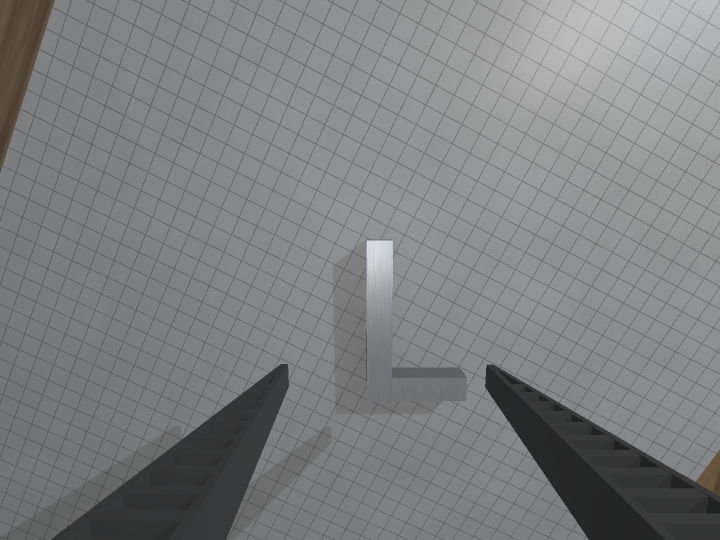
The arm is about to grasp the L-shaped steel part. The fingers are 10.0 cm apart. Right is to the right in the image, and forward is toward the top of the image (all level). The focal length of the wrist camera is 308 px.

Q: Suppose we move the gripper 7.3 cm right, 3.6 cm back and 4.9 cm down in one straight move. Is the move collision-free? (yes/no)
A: no

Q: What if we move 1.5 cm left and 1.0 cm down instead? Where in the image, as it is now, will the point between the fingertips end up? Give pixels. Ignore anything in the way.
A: (357, 366)

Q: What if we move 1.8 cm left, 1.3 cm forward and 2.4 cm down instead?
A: (353, 333)

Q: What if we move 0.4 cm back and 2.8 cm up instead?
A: (392, 416)

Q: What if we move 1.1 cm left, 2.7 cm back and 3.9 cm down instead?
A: (364, 386)

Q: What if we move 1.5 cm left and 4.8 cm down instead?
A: (358, 340)

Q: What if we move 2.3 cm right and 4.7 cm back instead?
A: (428, 459)
